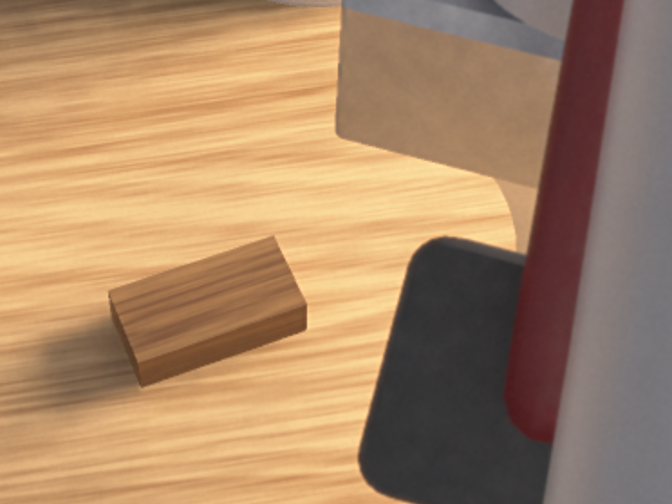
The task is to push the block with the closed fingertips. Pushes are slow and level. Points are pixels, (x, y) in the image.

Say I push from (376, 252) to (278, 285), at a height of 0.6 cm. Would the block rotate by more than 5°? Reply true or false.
false
